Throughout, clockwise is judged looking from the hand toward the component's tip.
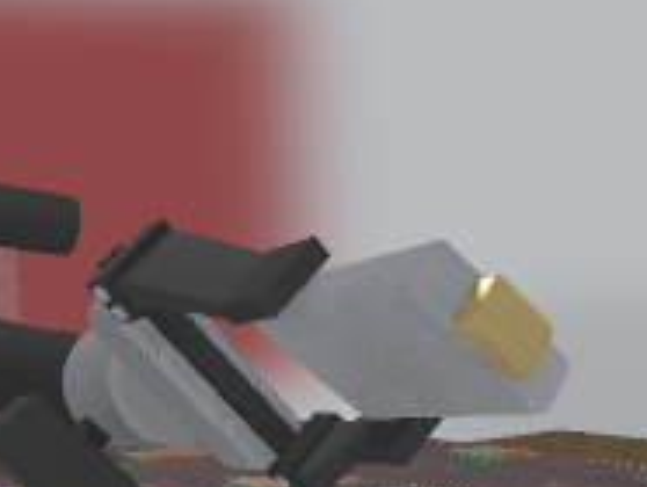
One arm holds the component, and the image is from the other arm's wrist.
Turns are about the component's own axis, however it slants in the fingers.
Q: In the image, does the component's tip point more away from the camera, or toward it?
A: toward
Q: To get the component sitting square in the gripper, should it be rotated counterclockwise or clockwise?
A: counterclockwise
